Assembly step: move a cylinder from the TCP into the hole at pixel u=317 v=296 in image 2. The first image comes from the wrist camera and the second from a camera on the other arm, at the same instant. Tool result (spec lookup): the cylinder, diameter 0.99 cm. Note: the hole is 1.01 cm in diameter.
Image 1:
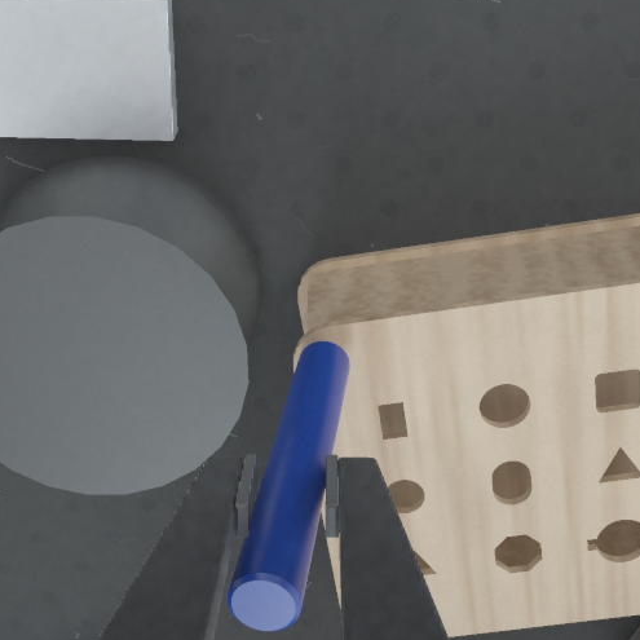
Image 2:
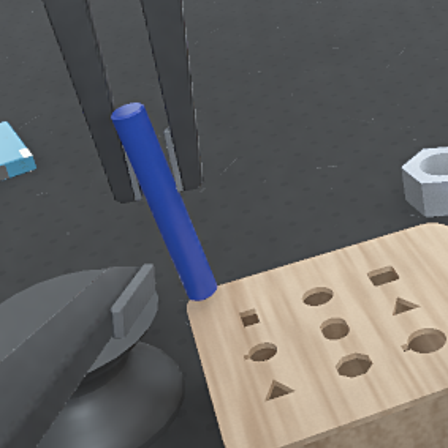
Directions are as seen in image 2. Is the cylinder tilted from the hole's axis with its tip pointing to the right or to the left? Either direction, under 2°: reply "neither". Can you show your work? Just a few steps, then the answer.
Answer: Tip at (203, 292)
50 mm back along its center line: (148, 160)
If it were straight, that would be at (167, 156)
The difference has a component of 19.9 px to the left
At about 3.46 px/mm, that's 19.9 / 3.46 = 5.8 mm
Its tail end leans asin(5.8 / 50) = 7° that way, so its tip points to the right
So: right
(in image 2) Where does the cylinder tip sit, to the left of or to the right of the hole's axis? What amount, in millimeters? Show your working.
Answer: Tip at (203, 292), hole at (317, 296)
Gap along the axis ≈ 2.9 mm
Pushed straight in, it lands at (205, 300)
Its miss has a component of 110.4 px to the left
Scale that way ≈ 3.16 px/mm
Offset = 110.4 / 3.16 = 34.9 mm
So: left, 34.9 mm
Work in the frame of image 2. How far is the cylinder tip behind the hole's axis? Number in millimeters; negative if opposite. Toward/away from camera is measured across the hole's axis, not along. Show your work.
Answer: Image 2: tip at (203, 292), hole at (317, 296)
Image 1: tip at (324, 362), hole at (504, 406)
Let g be the gap along the axis, d the offset away from image 2's camera, and s the offset to the right in image 2
s ≈ -34.9 mm
In image 2 it looks 8.6 mm out along the axis: 0.82 g + 0.57 d + 0.04 s = 8.6
In image 1 it looks -17.3 mm out along the axis: 0.54 g - 0.81 d + 0.22 s = -17.3
Solving: g = 2.7 mm, d = 13.7 mm
So: 13.7
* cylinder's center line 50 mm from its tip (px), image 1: (283, 524)
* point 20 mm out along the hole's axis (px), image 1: (522, 463)
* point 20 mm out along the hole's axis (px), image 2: (307, 243)
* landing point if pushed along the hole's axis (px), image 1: (324, 355)
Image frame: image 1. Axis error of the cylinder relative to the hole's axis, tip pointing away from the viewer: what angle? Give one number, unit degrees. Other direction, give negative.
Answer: 1
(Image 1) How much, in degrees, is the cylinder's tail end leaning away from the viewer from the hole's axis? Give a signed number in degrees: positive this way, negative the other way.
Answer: -1
